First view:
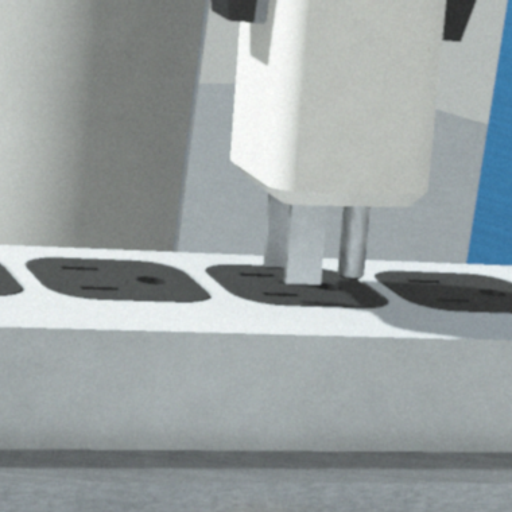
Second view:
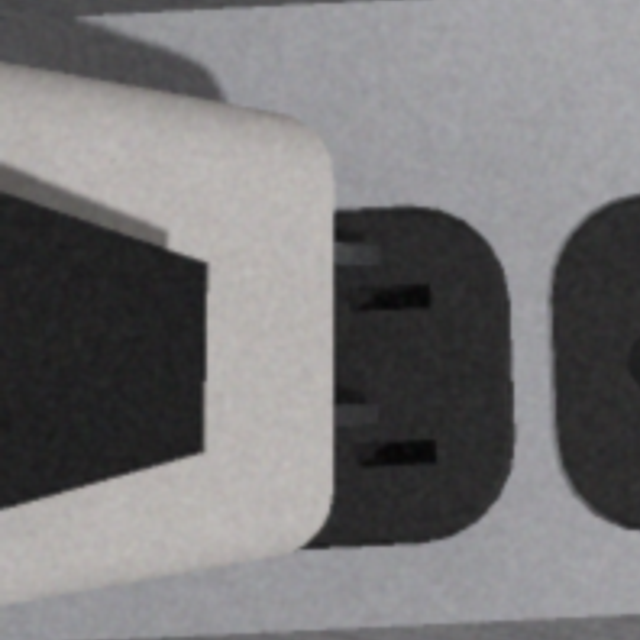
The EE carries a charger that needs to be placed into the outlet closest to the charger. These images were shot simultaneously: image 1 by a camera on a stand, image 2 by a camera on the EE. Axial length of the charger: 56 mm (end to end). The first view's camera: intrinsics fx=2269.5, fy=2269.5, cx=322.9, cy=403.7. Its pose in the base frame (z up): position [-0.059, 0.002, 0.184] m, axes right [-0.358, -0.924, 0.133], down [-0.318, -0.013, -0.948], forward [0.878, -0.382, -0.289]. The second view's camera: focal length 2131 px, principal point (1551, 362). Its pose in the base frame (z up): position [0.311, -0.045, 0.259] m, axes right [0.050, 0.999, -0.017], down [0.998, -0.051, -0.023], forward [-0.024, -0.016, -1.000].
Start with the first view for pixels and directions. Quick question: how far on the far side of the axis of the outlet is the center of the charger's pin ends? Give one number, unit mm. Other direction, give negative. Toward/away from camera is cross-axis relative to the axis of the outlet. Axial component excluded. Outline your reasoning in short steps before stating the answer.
The first view: tip at (319, 276), outlet at (296, 285)
The second view: tip at (277, 333), outlet at (330, 378)
Let g be the gap along the axis, d the offset away from the first view's camera, and s the offset to the right in the first view
s ≈ 3.7 mm
In the first view it looks 2.1 mm out along the axis: 0.97 g + 0.24 d = 2.1
In the second view it looks -3.5 mm across the axis (down is positive): 0.95 d - 0.31 s = -3.5
Solving: g = 2.8 mm, d = -2.5 mm
Answer: -2.5
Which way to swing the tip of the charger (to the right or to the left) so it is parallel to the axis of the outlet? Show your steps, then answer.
Tip at (319, 276)
30 mm back along its center line: (333, 107)
If it were straight, that would be at (342, 109)
The difference has a component of 9.2 px to the left
At about 5.79 px/mm, that's 9.2 / 5.79 = 1.6 mm
Its tail end leans asin(1.6 / 30) = 3° that way, so its tip points to the right
Answer: left
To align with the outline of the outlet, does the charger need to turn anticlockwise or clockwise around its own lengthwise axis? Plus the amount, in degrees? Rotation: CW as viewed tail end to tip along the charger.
anticlockwise, 3°
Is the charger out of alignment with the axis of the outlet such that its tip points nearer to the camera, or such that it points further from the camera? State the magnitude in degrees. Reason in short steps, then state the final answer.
Tip at (319, 276)
30 mm back along its center line: (333, 107)
If it were straight, that would be at (342, 109)
The difference has a component of 0.5 px further from the camera
At about 0.96 px/mm, that's 0.5 / 0.96 = 0.5 mm
Its tail end leans asin(0.5 / 30) = 1° that way, so its tip points nearer to the camera
Answer: nearer, 1°
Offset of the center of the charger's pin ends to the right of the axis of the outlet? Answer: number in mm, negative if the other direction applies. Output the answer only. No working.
+3.7
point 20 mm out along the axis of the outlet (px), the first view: (311, 175)
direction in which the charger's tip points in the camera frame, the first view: [-0.08, 0.96, 0.27]
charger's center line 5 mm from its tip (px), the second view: (240, 333)
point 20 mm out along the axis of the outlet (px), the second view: (166, 374)
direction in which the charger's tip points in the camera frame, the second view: [-0.03, -0.01, 1.00]
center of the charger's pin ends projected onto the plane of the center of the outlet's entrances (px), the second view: (298, 334)
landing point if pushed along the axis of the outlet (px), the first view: (316, 291)
